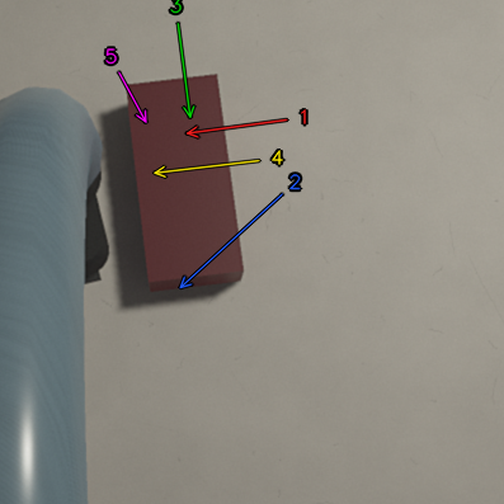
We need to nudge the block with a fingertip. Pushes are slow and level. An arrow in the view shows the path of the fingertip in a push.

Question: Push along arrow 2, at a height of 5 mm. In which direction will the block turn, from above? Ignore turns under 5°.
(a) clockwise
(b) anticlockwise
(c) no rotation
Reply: a
